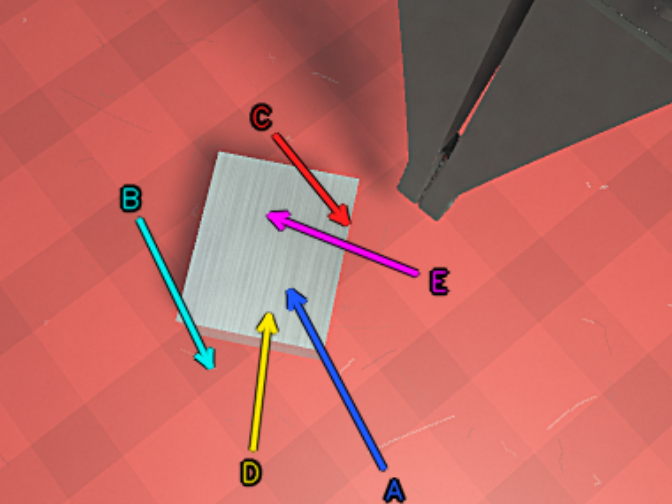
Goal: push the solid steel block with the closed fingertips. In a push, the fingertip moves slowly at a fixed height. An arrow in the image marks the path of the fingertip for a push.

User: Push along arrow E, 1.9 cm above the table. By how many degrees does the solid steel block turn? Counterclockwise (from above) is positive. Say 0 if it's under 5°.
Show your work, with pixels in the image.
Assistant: The push goes from (415, 273) to (271, 215).
In the image, it goes mostly left.
The center of mass is at (272, 261).
The push's line passes above the center of mass.
Pushing left, above the center of mass, turns it counterclockwise.
Answer: 43
